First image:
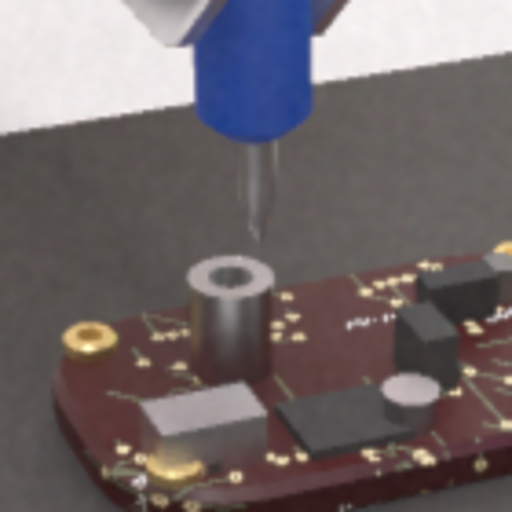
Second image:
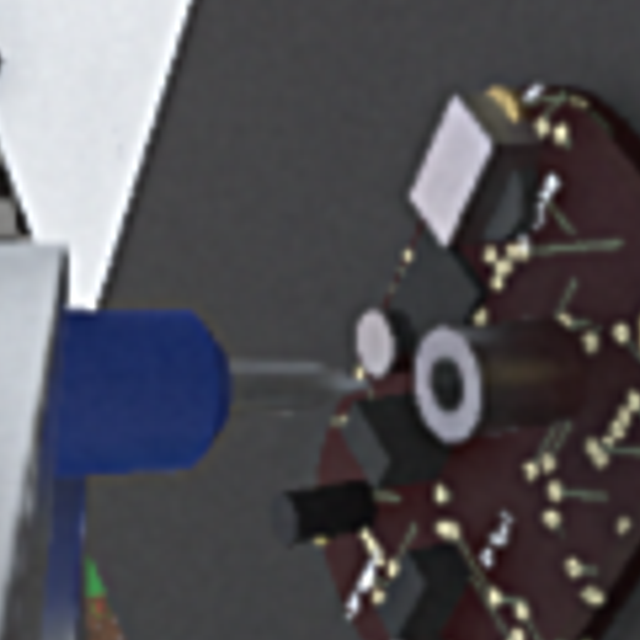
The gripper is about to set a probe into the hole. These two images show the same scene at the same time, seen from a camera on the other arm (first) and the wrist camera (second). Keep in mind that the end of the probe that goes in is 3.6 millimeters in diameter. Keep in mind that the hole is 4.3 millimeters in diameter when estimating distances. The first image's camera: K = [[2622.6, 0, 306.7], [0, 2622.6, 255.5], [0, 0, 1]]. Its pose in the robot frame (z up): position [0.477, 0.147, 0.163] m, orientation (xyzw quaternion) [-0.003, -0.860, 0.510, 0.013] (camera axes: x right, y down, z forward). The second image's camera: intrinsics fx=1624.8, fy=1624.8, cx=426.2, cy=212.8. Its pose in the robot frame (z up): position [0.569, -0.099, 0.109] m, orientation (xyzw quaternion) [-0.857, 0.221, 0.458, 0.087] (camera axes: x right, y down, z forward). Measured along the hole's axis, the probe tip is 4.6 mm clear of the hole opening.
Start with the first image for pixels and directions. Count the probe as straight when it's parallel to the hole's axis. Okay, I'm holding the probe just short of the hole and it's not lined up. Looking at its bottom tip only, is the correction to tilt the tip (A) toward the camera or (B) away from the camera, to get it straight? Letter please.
A
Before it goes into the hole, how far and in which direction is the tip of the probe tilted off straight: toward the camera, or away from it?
5° away from the camera
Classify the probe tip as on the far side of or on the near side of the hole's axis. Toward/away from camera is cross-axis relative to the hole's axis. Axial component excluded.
Near side
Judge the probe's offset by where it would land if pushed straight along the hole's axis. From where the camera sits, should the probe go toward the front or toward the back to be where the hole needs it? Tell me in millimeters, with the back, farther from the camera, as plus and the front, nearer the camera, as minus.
+1.7 mm
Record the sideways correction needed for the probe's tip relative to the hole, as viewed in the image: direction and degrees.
Left, 2°
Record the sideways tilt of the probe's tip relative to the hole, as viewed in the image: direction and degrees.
Right, 2°
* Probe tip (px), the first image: (259, 242)
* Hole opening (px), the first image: (230, 277)
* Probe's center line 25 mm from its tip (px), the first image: (250, 3)
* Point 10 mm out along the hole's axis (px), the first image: (231, 182)
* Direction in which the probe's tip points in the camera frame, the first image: [0.02, 0.84, 0.55]
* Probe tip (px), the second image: (368, 383)
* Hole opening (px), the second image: (446, 384)
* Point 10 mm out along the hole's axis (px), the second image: (326, 401)
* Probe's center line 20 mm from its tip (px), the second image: (106, 390)
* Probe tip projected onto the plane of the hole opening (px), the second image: (422, 376)
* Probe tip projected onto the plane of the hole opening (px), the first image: (258, 286)
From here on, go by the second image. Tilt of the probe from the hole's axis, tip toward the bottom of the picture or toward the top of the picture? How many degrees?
Down, 5°
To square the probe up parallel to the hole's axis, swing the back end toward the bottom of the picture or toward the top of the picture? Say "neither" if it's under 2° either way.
Down
